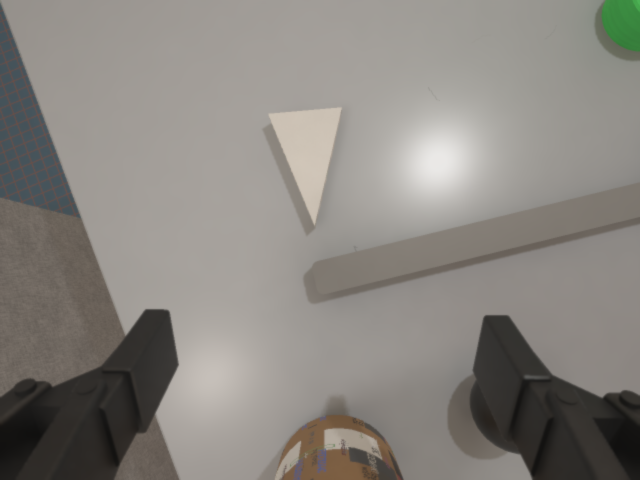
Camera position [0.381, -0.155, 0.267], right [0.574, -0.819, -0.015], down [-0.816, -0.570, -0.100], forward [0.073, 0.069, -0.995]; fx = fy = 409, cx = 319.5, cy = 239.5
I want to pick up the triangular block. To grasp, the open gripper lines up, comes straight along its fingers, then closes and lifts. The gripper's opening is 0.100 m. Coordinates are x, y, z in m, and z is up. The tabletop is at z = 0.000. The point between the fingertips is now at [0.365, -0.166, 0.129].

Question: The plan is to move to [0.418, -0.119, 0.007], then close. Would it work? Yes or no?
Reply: Yes

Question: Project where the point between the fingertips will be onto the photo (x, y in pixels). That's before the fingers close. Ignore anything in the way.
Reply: [313, 202]

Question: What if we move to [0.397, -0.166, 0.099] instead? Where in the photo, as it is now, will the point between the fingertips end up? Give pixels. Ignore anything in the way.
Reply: [370, 264]

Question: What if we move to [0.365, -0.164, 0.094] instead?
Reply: [321, 326]

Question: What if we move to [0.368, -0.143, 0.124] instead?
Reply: [277, 293]

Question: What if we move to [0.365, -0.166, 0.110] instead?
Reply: [325, 333]

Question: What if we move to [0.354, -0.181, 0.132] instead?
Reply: [344, 397]

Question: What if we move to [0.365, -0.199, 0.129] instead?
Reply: [410, 402]

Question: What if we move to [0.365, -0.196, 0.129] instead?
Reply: [401, 395]
